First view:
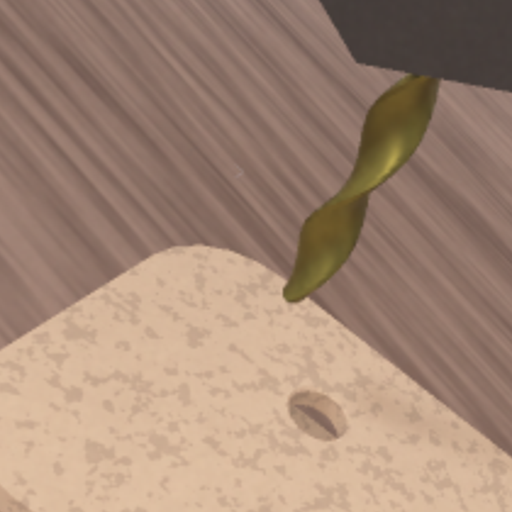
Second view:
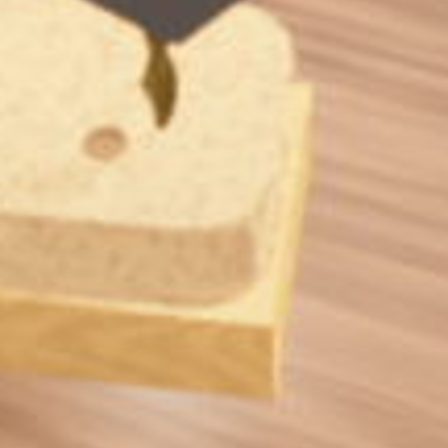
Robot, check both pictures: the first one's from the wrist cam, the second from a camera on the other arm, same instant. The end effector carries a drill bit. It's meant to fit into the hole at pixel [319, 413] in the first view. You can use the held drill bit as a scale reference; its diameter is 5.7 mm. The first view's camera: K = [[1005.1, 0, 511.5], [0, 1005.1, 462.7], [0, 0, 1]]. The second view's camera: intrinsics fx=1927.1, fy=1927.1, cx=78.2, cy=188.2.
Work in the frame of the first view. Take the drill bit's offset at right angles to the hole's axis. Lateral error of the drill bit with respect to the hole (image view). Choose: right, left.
Left
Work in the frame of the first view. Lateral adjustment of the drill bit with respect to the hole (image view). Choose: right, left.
Right
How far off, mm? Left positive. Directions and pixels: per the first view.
9.1 mm
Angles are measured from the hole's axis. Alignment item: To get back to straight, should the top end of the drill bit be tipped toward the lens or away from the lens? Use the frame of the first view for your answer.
The top end should be tipped 5° toward the lens.
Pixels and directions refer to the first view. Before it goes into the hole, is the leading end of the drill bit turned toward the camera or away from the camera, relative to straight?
toward
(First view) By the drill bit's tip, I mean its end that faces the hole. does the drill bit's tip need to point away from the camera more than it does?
yes
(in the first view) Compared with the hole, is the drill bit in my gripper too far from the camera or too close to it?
It's too far from the camera.
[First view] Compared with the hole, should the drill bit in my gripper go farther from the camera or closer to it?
It should go closer to the camera.
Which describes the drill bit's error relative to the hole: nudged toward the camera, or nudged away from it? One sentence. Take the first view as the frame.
It's nudged away from the camera.
